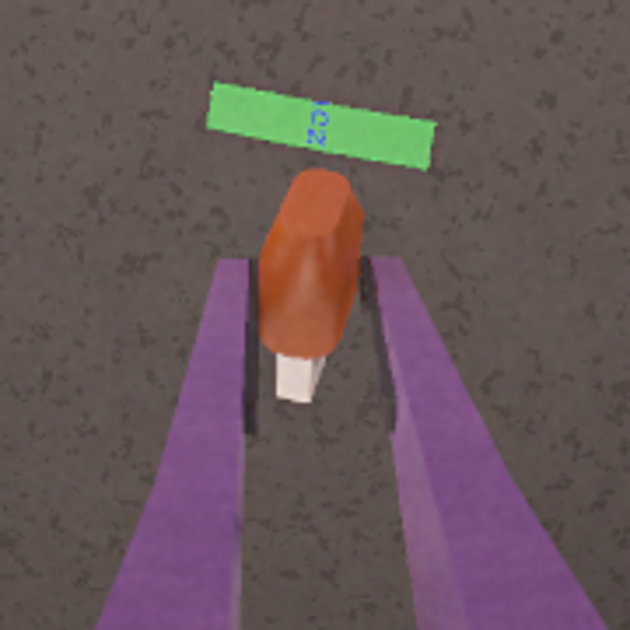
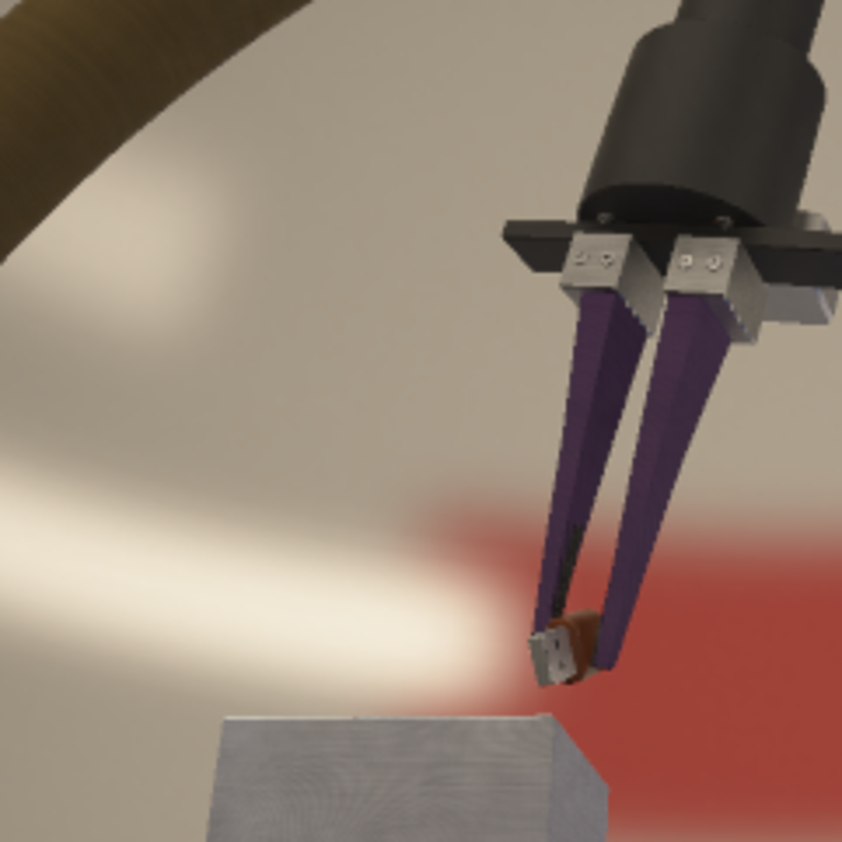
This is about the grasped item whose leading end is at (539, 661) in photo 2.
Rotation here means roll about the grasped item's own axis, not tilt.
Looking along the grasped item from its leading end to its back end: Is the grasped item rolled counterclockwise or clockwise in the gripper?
Counterclockwise

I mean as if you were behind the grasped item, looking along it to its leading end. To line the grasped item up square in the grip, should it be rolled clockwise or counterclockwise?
Counterclockwise

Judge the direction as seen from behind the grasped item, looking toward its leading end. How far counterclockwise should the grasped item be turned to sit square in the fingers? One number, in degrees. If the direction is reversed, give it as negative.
17

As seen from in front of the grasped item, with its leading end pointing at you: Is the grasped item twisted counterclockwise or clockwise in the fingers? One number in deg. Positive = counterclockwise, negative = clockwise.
17
